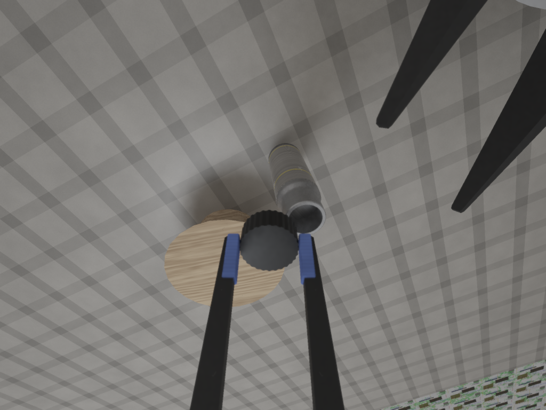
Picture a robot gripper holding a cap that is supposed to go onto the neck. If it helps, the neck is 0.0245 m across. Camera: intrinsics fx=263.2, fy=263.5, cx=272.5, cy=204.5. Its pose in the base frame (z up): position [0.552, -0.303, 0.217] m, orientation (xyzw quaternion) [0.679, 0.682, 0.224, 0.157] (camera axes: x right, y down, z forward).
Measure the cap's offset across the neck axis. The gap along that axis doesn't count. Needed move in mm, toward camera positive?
-5 mm
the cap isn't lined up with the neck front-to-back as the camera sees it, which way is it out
forward, toward the camera
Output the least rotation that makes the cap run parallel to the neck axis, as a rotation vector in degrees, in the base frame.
[-5, 0, 0]
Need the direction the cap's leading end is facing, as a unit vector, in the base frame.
[0.00, 0.09, -1.00]
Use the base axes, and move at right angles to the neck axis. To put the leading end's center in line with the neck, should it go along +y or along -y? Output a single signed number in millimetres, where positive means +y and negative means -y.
+22
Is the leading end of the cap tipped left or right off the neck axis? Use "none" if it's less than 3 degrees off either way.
right
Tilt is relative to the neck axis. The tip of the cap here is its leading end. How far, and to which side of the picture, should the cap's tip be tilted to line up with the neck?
5° to the left
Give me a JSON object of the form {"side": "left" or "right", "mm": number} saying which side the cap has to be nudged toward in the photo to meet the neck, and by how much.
{"side": "right", "mm": 21}
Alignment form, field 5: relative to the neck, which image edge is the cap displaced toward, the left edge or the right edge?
Left edge
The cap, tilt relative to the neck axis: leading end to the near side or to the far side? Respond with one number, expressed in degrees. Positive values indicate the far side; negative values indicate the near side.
+1
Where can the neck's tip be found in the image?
(305, 219)
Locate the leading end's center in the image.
(269, 233)
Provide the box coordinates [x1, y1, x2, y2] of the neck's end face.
[285, 202, 325, 235]
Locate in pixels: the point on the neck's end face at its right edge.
(325, 214)
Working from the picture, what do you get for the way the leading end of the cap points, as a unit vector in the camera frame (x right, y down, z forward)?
[0.00, -0.52, 0.86]
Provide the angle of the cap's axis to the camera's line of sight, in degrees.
37 degrees
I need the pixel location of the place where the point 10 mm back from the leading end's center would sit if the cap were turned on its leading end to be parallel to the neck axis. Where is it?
(271, 245)
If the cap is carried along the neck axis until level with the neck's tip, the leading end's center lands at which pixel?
(267, 221)
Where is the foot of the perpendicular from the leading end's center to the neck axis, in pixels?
(309, 231)
